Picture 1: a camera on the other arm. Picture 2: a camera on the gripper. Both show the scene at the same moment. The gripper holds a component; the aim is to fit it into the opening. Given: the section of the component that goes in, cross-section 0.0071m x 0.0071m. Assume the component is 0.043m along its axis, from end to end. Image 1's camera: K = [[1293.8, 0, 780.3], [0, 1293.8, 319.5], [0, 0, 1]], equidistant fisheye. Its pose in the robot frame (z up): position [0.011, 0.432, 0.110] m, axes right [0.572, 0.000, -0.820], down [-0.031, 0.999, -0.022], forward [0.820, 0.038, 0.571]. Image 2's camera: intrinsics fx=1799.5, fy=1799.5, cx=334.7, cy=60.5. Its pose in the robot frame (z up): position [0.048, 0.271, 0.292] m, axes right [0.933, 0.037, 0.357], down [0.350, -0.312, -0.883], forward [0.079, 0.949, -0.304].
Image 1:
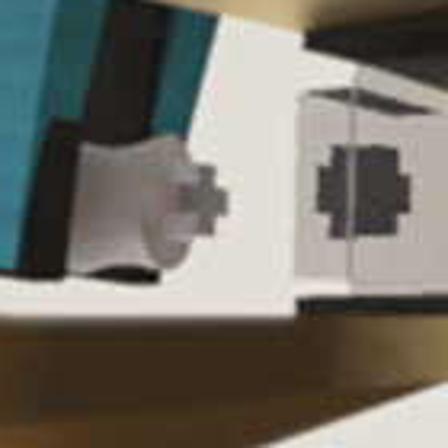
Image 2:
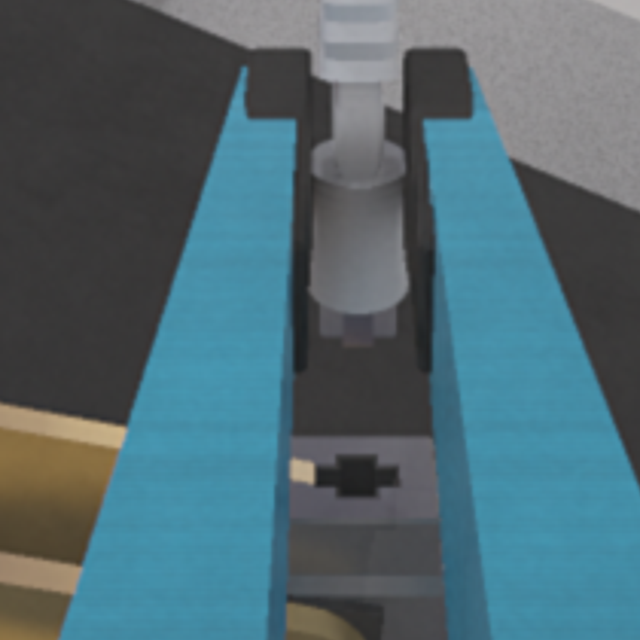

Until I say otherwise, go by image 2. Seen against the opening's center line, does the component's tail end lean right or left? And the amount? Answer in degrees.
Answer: 0°
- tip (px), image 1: (207, 200)
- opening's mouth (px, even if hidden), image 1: (342, 192)
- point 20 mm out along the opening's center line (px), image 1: (172, 202)
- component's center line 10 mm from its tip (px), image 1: (131, 205)
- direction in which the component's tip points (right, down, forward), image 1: [0.97, 0.00, -0.24]
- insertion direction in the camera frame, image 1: [0.97, 0.00, -0.24]
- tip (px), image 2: (357, 330)
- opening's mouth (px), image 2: (356, 475)
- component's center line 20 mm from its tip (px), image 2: (358, 131)
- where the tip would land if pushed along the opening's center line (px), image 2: (357, 476)
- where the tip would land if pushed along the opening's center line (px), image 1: (342, 192)
